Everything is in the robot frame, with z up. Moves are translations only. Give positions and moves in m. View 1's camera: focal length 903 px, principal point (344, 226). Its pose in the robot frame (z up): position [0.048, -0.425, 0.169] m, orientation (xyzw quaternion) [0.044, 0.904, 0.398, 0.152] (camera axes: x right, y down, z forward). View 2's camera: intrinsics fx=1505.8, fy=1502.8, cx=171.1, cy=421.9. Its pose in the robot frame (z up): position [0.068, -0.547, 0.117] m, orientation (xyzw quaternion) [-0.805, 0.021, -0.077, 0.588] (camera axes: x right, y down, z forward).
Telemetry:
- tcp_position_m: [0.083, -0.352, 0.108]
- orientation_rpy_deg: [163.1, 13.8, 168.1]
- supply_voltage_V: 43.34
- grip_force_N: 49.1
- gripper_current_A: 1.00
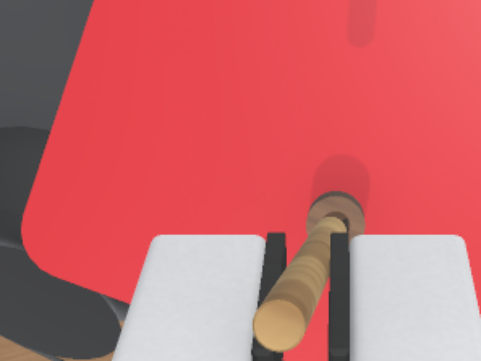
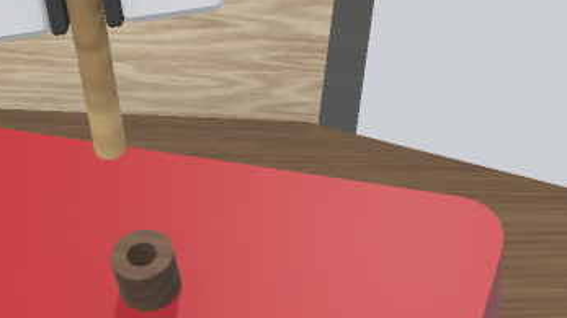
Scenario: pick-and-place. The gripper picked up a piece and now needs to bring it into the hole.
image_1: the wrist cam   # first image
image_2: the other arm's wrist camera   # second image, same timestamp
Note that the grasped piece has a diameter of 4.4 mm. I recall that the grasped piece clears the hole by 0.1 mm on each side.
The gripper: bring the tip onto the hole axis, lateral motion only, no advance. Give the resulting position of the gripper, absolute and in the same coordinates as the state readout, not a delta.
[0.083, -0.350, 0.110]
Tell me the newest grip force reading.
49.1 N
